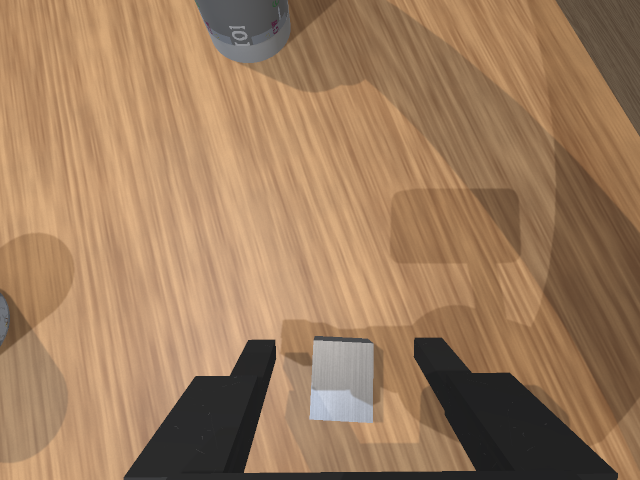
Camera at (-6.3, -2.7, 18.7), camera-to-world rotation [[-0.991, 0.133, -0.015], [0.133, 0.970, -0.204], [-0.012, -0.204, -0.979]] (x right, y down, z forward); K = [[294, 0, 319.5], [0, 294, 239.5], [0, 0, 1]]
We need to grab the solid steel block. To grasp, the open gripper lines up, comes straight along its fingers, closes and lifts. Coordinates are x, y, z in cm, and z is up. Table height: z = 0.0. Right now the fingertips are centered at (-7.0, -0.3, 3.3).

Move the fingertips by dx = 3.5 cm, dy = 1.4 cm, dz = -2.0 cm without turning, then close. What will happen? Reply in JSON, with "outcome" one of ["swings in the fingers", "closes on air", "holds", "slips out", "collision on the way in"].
{"outcome": "collision on the way in"}

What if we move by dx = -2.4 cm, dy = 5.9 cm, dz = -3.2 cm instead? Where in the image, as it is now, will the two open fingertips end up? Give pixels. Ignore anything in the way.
(337, 444) and (459, 443)

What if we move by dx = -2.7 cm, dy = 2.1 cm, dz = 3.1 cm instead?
(339, 407) and (518, 405)
